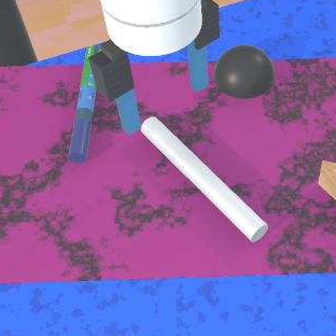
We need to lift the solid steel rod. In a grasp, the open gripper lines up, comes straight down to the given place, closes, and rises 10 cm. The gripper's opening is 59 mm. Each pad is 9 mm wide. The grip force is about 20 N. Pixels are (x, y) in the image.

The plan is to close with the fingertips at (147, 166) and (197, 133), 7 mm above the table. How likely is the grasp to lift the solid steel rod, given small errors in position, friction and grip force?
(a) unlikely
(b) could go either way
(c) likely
b
